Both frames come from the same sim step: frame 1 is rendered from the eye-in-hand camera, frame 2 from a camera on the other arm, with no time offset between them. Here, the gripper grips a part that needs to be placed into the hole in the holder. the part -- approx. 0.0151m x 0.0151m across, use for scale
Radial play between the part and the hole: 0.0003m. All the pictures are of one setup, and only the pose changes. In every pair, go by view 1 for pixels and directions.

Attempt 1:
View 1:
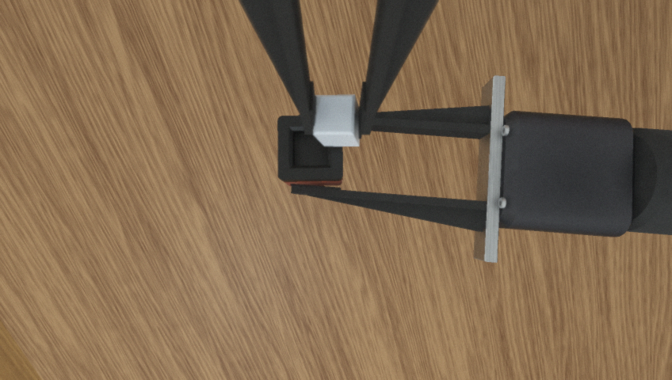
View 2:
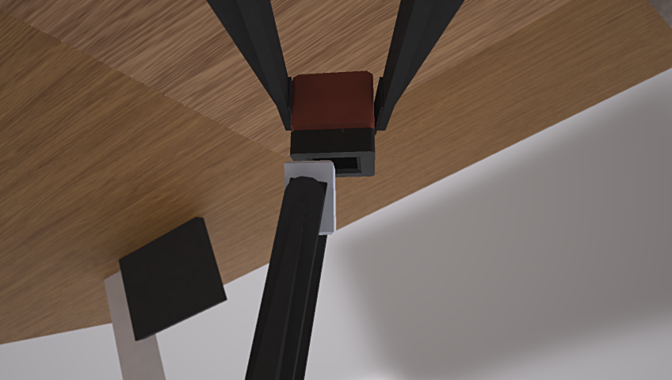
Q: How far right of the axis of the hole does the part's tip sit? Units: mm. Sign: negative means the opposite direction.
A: 14
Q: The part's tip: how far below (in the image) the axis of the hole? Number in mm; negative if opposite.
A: -7
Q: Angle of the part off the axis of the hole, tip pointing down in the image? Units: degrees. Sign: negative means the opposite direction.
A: 0
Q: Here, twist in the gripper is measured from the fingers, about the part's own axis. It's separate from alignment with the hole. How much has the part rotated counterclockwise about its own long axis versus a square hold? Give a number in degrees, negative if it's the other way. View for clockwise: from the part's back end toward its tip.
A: -2
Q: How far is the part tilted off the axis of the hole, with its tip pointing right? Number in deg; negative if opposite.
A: 9
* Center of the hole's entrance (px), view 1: [310, 147]

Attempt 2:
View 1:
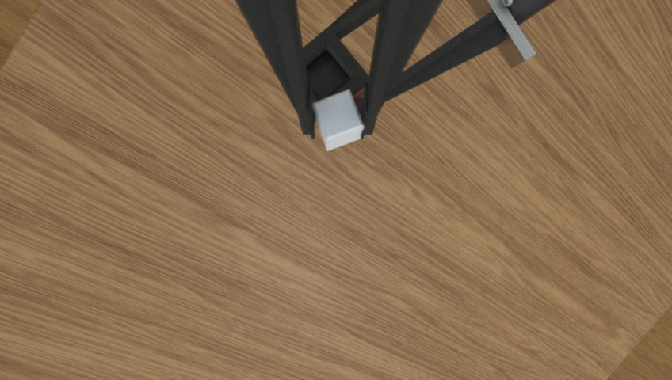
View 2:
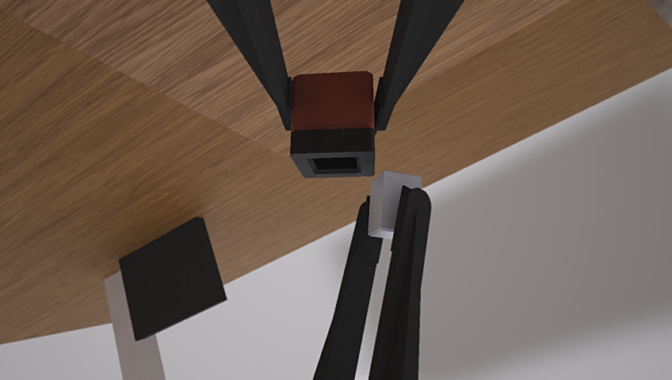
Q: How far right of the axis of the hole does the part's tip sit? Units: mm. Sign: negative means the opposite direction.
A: 6
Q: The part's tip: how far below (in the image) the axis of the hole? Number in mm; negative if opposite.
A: 24
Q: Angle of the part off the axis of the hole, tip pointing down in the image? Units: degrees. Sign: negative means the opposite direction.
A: 6
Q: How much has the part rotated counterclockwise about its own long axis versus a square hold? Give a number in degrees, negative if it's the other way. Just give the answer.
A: 21
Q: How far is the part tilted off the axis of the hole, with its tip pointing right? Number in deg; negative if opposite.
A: 1
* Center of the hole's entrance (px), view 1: [324, 73]

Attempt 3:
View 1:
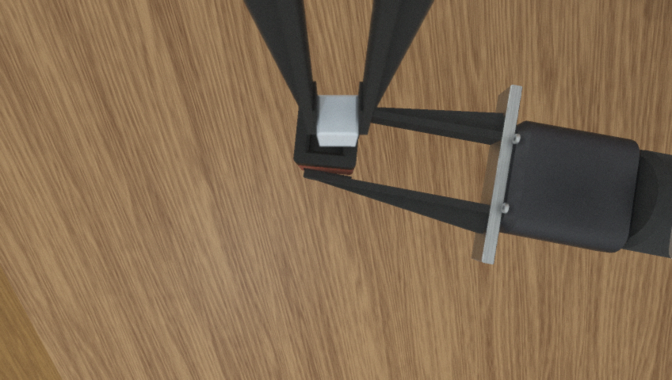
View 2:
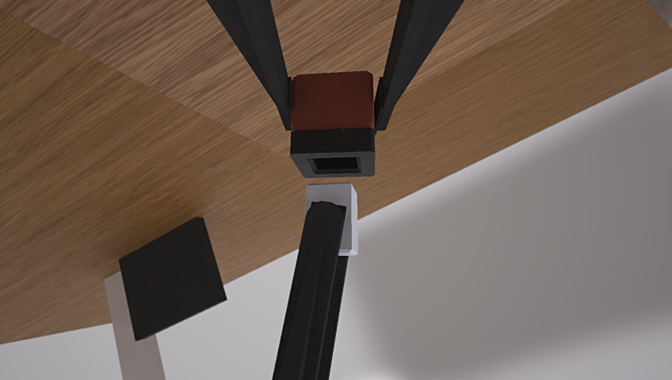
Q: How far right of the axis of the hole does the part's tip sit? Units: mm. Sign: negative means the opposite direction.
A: 5
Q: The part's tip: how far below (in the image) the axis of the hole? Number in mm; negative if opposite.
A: 0
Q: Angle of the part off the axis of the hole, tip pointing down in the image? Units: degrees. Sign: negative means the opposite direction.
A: 0
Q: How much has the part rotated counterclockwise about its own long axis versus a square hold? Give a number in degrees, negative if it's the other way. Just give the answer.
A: 0
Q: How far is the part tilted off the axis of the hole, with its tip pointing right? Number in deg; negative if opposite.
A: 0
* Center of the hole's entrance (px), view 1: [327, 134]

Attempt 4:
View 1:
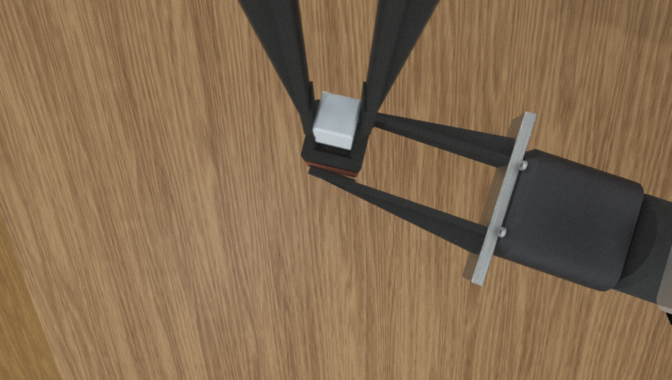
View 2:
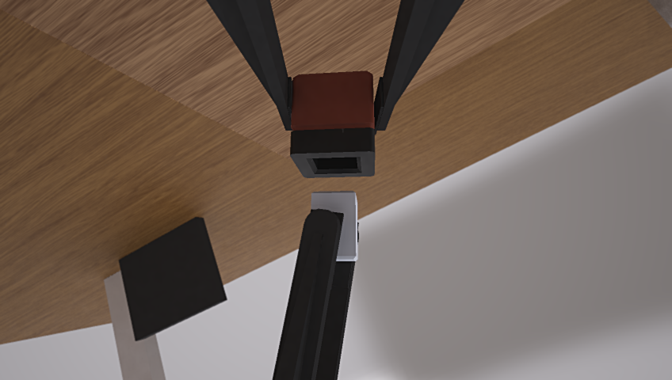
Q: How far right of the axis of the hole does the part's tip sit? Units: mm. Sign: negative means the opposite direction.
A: 0
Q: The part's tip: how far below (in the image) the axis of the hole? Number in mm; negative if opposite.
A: 0
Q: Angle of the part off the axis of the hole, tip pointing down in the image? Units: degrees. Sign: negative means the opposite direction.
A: 0
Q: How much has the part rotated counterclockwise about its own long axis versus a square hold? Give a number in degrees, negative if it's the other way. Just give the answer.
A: -13
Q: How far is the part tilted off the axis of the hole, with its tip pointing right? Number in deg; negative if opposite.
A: 0
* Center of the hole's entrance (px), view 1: [337, 135]
